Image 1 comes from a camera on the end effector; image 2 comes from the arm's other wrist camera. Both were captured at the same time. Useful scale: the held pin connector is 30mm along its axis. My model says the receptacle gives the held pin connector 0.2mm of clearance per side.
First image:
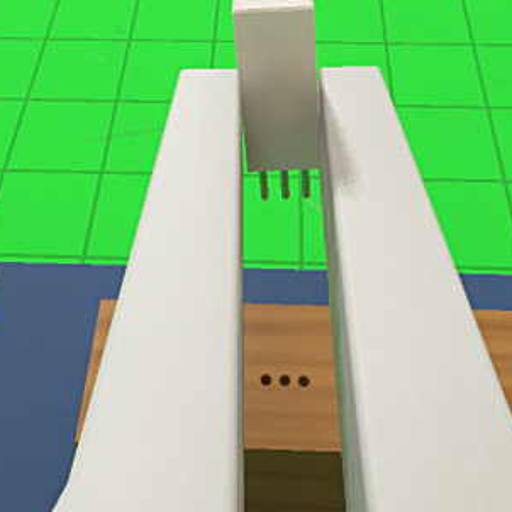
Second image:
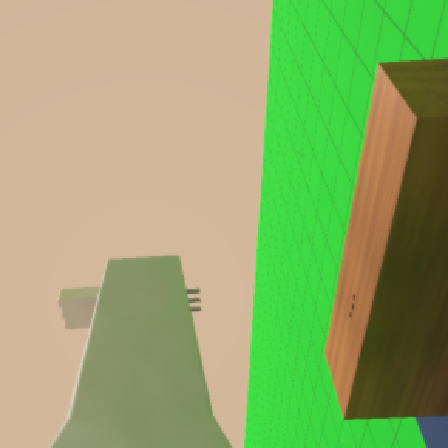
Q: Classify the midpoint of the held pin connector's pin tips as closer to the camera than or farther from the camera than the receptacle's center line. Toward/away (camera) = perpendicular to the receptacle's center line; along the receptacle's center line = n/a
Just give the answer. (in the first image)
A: Farther
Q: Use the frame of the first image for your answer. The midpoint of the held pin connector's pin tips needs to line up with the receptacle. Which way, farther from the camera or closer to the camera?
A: Closer
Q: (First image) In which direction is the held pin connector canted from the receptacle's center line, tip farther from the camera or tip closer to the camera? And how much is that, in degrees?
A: 1 deg closer
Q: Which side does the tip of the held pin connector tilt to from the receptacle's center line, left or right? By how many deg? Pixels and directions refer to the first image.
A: 3 deg right
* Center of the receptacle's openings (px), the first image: (284, 380)
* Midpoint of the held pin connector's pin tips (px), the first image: (285, 196)
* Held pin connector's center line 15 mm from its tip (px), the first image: (279, 105)
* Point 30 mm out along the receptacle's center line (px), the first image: (284, 232)
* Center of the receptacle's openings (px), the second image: (352, 306)
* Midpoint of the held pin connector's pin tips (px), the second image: (200, 299)
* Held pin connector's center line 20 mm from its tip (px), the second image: (108, 306)
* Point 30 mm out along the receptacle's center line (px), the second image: (207, 313)
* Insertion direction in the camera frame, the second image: [1.00, -0.05, -0.05]
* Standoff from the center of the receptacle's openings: 31.3 mm
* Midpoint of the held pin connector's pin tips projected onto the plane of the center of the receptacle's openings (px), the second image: (347, 292)
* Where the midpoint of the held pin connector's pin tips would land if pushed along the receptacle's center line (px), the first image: (286, 350)
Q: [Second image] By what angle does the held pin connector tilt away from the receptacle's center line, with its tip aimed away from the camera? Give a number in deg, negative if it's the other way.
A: -3
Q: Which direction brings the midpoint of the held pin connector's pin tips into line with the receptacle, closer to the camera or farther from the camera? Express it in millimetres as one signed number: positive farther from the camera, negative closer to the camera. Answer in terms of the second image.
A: -3.1
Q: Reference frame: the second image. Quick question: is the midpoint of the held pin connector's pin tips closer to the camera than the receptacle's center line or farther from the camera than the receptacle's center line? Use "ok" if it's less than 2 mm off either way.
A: Farther
